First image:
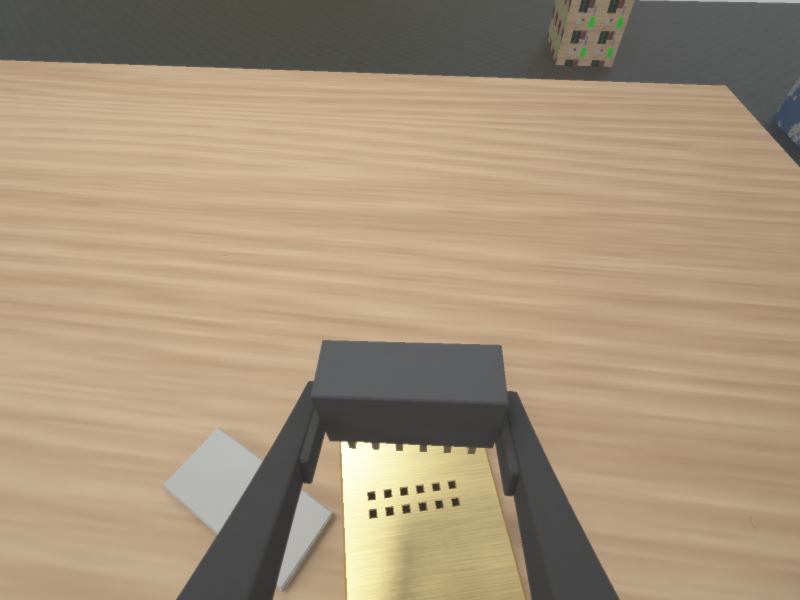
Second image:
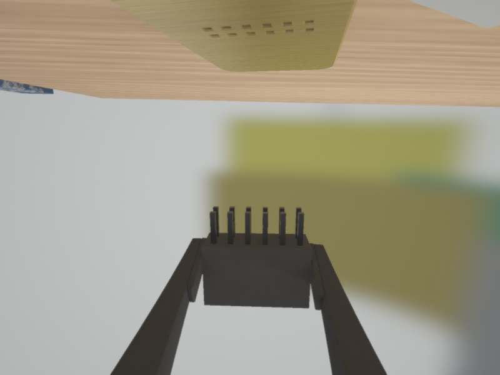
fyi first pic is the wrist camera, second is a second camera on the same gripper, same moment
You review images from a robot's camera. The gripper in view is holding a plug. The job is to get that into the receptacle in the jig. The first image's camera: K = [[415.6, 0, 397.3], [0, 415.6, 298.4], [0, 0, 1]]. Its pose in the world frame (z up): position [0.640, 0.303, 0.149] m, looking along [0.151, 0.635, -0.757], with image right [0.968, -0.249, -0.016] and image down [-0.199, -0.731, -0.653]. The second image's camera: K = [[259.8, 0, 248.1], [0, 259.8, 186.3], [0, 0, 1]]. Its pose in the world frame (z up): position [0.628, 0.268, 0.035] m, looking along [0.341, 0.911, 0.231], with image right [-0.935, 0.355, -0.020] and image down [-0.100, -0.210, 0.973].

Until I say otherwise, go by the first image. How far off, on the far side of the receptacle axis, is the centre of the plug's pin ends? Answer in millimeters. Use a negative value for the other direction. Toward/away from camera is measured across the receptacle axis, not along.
-0.2
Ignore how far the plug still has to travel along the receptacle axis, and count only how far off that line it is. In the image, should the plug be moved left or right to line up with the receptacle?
Right
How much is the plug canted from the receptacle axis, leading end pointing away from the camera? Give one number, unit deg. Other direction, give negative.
1
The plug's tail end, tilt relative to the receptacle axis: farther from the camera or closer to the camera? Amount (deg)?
closer, 1 deg
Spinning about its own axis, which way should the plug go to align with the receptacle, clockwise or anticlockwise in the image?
It should go anticlockwise.
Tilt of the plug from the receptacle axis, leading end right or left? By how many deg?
right, 1 deg
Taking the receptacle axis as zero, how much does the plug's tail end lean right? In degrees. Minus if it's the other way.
-1
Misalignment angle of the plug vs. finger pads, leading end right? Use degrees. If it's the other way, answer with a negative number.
2
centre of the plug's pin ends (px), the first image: [411, 436]
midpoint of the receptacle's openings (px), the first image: [413, 498]
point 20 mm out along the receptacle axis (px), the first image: [414, 477]
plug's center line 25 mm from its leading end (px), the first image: [409, 380]
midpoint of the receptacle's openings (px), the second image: [258, 29]
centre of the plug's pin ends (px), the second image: [256, 209]
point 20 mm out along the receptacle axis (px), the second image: [256, 111]
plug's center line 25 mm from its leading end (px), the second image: [256, 285]
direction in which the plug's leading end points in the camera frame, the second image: [0.00, -0.98, -0.21]
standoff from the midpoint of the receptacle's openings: 48.1 mm
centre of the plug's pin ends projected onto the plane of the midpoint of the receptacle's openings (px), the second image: [261, 29]
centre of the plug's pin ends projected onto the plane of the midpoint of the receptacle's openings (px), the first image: [410, 499]
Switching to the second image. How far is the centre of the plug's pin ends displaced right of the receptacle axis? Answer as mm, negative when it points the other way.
0.9
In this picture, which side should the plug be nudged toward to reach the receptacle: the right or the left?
It should be nudged toward the left.
